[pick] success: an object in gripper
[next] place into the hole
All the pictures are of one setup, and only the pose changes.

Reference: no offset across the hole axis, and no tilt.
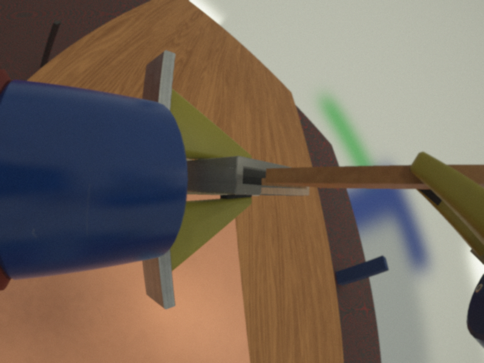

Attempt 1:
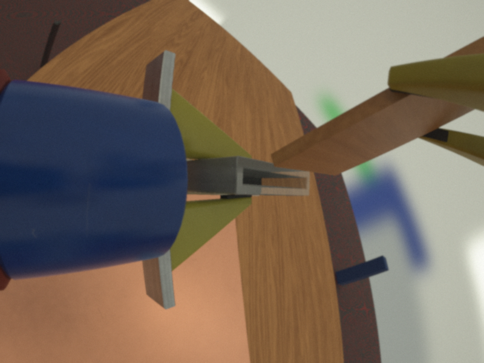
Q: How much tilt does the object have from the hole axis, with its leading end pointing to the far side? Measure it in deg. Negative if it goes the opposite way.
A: 4
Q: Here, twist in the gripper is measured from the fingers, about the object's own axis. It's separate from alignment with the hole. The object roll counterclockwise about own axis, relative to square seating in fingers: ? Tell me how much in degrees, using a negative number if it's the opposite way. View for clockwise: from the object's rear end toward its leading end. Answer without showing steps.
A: 0
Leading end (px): (309, 167)
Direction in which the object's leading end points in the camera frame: [-0.67, 0.36, 0.65]

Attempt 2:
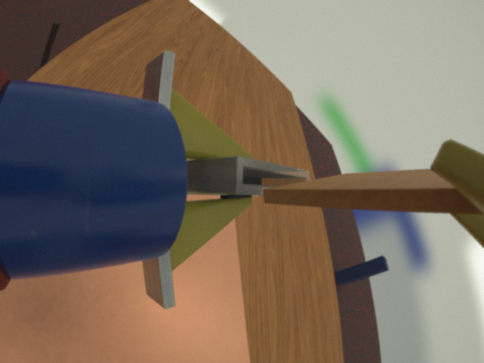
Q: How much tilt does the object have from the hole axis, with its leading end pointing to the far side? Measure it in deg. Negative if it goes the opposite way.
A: 18
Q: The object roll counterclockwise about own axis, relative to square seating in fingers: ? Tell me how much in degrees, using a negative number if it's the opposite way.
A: 10
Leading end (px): (312, 185)
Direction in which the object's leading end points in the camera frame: [-0.54, 0.03, 0.84]

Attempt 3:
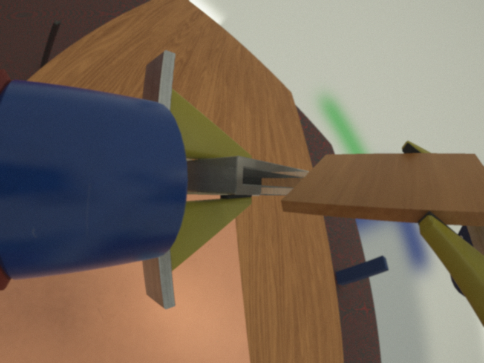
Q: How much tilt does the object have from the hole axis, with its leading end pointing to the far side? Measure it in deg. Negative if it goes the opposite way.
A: 0
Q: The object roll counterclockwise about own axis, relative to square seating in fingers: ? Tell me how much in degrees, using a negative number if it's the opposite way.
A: -5
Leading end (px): (308, 177)
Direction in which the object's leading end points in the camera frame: [-0.77, -0.02, 0.64]

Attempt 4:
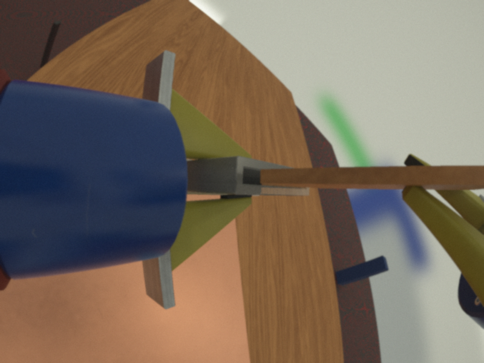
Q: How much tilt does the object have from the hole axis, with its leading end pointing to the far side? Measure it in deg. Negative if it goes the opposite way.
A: 0
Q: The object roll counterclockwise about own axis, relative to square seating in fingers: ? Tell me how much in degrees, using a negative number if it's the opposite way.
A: -19
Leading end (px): (295, 180)
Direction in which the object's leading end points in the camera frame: [-0.78, 0.00, 0.63]

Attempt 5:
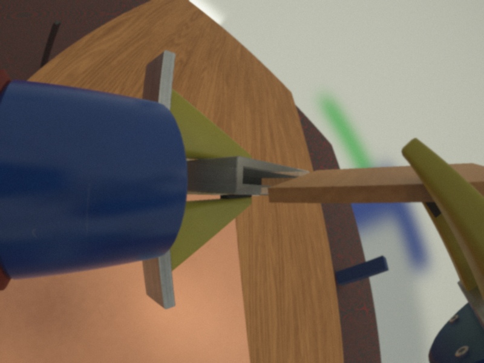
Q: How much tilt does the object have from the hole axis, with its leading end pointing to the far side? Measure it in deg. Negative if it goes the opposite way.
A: -4
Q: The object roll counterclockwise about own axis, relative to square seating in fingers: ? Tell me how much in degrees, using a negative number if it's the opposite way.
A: 20
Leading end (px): (298, 182)
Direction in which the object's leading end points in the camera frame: [-0.82, 0.03, 0.57]
